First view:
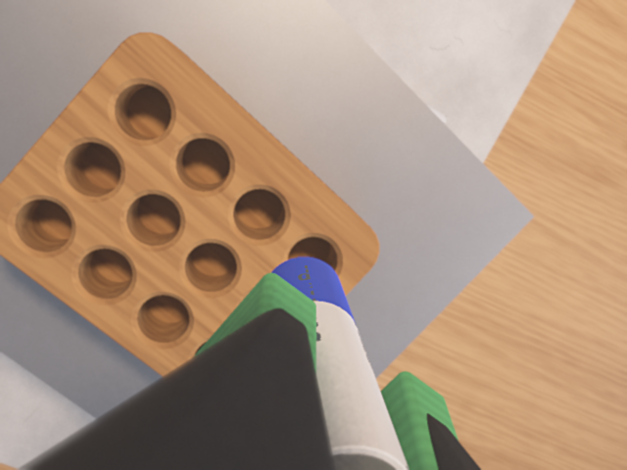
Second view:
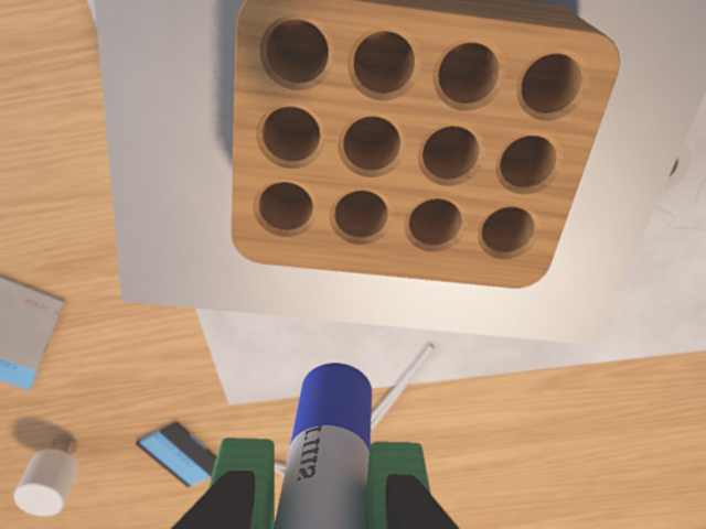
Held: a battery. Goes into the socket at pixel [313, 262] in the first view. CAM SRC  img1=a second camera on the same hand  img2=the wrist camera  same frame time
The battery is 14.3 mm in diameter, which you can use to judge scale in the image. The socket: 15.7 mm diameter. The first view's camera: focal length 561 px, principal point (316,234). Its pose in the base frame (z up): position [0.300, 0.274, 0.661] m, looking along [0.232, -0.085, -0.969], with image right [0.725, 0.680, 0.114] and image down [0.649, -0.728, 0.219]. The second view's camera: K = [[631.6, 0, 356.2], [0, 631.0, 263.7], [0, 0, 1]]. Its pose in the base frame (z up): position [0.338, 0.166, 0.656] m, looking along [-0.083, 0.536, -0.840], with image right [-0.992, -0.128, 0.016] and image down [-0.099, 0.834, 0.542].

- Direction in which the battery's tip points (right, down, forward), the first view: [-0.11, -0.33, 0.94]
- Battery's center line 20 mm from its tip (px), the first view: (314,349)
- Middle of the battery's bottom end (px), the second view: (337,390)
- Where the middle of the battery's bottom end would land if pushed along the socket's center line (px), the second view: (339,225)
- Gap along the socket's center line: 67.8 mm
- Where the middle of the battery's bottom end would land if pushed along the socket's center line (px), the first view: (282,220)
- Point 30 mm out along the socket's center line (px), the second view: (275,266)
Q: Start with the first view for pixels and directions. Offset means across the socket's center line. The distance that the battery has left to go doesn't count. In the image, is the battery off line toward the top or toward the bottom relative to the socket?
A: Toward the top
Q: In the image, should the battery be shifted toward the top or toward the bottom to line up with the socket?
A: Toward the bottom
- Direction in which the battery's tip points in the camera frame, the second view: [0.05, -0.46, 0.89]
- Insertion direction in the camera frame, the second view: [-0.02, -0.54, 0.84]
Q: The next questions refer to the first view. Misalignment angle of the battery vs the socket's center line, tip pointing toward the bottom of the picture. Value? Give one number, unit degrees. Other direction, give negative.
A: -7
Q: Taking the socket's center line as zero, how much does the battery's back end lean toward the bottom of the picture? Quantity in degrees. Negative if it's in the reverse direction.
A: 7
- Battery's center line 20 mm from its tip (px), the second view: (328,464)
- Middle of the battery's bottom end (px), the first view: (302,292)
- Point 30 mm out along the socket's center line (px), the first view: (325,293)
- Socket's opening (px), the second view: (285,208)
